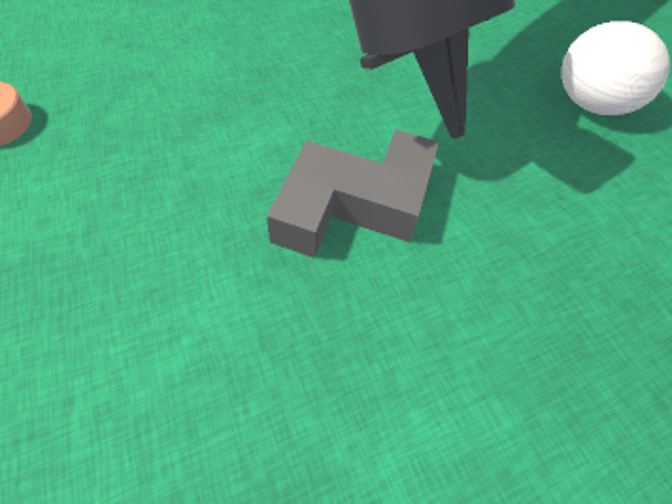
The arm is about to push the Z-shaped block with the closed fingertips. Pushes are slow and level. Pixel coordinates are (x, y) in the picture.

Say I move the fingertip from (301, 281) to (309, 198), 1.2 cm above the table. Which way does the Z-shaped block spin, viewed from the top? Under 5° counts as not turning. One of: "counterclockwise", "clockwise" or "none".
clockwise
